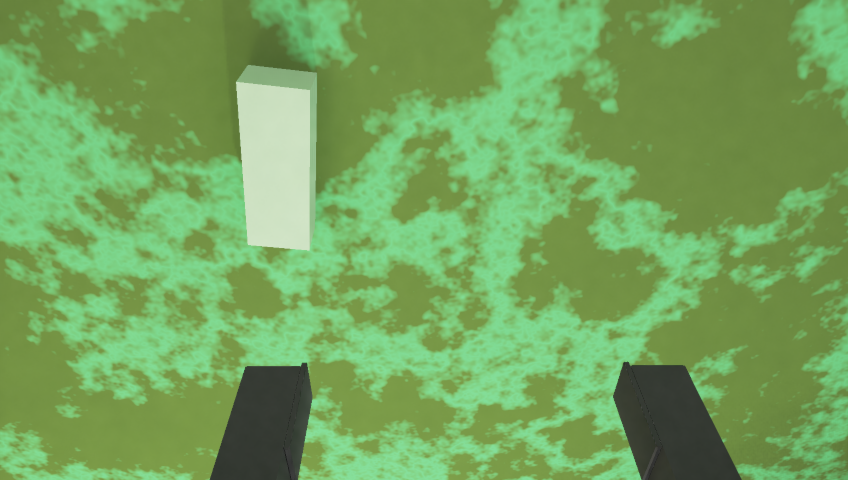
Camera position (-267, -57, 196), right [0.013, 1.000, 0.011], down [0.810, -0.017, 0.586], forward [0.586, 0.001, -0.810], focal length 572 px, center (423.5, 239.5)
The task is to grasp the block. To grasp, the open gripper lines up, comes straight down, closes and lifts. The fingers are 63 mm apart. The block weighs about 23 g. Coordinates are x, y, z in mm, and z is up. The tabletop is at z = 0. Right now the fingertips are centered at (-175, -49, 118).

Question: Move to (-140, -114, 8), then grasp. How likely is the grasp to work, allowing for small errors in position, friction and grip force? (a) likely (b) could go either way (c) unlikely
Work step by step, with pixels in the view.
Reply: Open fingertips: (200, 223) and (360, 223)
Their height above the table: 8 mm
Way in: clear.
The fingers overlap it by 8 mm from their tips.
Width at the pads: 24 mm
Once gripped, the pads press on it head-on.
Weight: about 23 g
Center of mass: (280, 163), 27 mm horizontally from the middle of where it's gripped
The pads can hold that.
Answer: a
